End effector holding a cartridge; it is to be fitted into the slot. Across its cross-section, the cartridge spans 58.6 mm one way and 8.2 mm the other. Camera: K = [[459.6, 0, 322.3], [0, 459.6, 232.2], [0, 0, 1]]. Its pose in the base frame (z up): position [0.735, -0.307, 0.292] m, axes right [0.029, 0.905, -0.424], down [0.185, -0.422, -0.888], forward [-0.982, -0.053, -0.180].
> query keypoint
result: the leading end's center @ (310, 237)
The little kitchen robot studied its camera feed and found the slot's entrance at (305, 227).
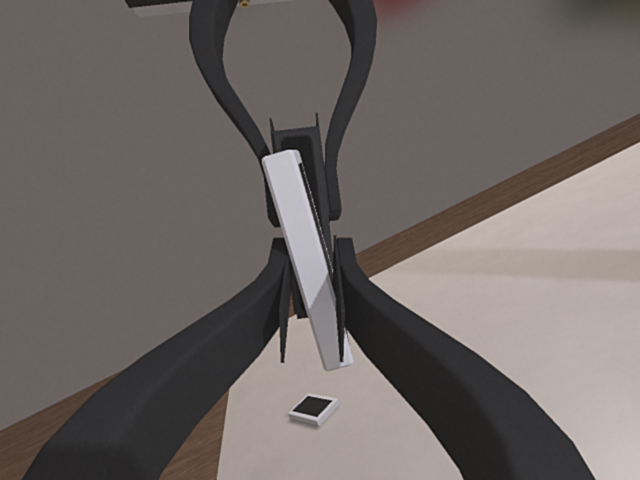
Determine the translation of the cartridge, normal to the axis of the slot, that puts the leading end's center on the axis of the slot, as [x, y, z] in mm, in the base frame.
[-0.1, -0.2, 3.5]
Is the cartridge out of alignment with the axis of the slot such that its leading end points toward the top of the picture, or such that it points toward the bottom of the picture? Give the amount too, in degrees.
up, 1 degree
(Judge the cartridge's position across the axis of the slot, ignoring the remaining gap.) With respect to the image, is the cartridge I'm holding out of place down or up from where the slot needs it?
down
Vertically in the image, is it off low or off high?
Low
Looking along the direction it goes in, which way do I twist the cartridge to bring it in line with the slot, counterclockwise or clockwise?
Twist it 9° clockwise.
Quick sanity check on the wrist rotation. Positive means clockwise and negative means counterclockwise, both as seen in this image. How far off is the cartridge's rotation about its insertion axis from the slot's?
-9°
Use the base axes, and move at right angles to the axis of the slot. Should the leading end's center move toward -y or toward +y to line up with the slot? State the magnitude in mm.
-y, 0.2 mm
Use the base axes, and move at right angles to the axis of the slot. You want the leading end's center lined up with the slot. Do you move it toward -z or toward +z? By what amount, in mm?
+z, 3.5 mm
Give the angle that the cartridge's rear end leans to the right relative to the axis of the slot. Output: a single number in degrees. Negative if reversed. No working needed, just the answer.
-1
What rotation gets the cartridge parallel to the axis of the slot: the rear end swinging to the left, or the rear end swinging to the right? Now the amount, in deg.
right, 1 degree
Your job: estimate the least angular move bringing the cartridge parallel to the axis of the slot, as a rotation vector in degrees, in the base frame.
[0, 0, 1]
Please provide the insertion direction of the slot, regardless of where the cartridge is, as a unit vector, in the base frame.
[-1.00, -0.01, -0.02]
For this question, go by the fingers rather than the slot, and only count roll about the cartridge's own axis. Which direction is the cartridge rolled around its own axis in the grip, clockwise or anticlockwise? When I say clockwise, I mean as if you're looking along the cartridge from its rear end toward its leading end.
anticlockwise
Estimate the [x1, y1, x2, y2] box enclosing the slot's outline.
[279, 135, 330, 313]
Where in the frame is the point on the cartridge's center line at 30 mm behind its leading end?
(309, 257)
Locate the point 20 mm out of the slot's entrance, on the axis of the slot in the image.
(305, 237)
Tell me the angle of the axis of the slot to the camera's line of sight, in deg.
9 degrees
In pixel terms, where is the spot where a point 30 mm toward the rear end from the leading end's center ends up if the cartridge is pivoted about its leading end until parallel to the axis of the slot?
(311, 256)
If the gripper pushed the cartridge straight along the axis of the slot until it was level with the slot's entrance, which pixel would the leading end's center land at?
(310, 236)
